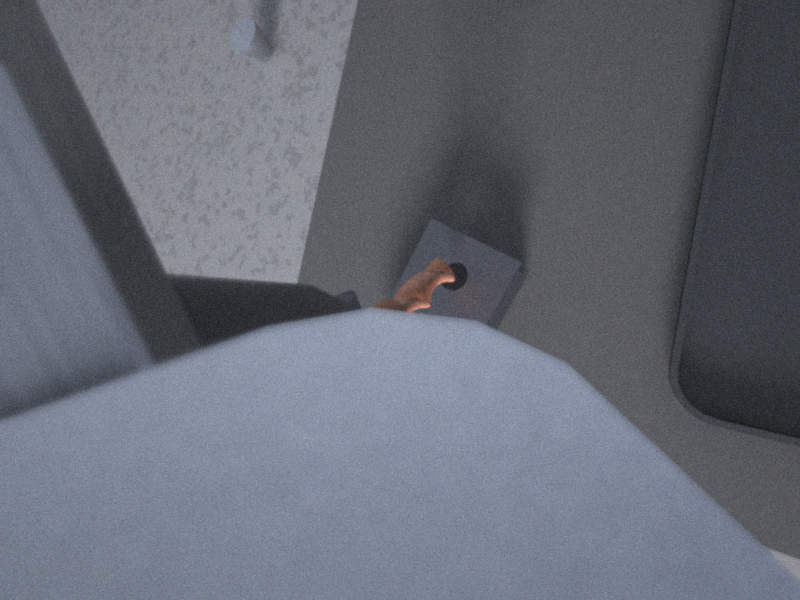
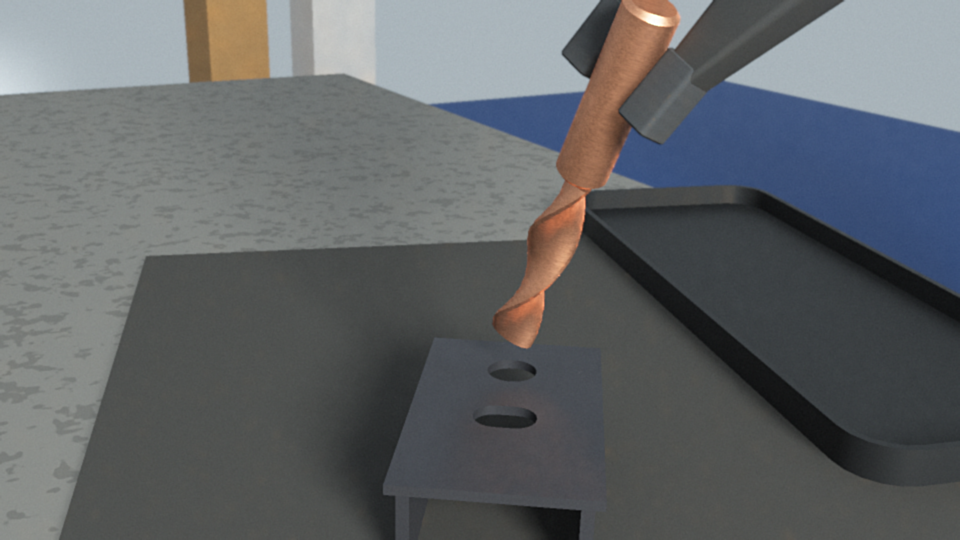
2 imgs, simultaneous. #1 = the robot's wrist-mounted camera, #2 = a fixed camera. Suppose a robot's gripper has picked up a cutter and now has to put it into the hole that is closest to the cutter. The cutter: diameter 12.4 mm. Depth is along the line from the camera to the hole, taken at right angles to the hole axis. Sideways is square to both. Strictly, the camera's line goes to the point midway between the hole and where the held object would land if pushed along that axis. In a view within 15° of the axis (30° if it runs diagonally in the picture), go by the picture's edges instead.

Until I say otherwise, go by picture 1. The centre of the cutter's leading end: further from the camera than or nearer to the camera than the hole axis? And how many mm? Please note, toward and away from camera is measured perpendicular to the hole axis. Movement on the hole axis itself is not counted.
further, 0.5 mm
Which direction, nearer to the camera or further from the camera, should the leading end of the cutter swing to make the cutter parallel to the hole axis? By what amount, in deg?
nearer, 15.2 degrees
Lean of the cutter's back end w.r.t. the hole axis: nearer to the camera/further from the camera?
nearer
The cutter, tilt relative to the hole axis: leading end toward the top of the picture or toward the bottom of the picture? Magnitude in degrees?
up, 21.4 degrees
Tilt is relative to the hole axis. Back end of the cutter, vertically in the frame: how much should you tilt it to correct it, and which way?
21.4°, up
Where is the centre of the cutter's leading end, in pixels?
[444, 269]
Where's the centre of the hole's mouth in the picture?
[453, 275]
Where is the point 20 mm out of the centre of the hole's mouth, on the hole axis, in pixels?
[434, 268]
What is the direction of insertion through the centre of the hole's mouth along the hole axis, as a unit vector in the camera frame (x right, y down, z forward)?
[0.49, 0.11, 0.87]
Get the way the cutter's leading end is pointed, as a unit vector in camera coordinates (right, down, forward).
[0.38, -0.33, 0.86]
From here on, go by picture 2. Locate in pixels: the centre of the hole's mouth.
[512, 370]
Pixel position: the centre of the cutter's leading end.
[511, 334]
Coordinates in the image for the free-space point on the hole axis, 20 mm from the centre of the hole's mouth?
[514, 301]
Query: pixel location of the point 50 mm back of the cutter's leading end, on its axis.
[574, 189]
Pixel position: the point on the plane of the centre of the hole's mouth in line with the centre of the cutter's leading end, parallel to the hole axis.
[510, 369]
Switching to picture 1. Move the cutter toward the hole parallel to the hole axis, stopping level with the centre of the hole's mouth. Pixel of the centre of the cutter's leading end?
[453, 273]
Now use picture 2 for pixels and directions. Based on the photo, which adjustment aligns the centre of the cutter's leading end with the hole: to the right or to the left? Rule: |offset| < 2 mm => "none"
none
